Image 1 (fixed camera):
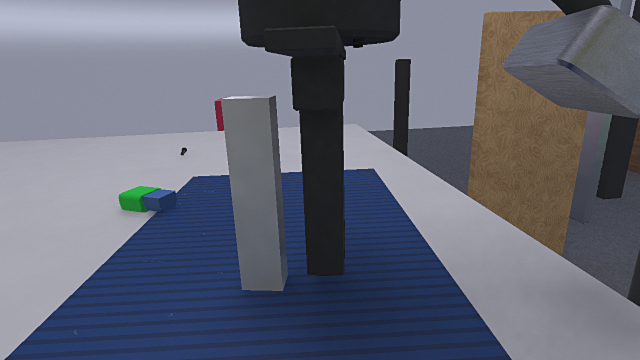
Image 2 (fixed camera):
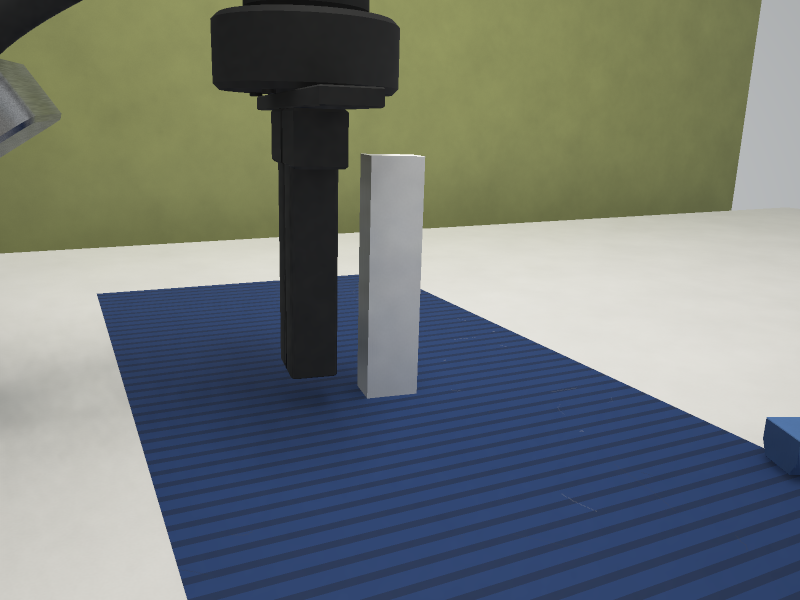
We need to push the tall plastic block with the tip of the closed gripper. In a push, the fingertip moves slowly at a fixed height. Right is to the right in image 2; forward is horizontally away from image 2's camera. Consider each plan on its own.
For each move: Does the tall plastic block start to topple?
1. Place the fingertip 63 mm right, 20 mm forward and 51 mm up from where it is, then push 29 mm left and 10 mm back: Yes.
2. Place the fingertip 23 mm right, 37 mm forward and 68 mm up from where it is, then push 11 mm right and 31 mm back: Yes.
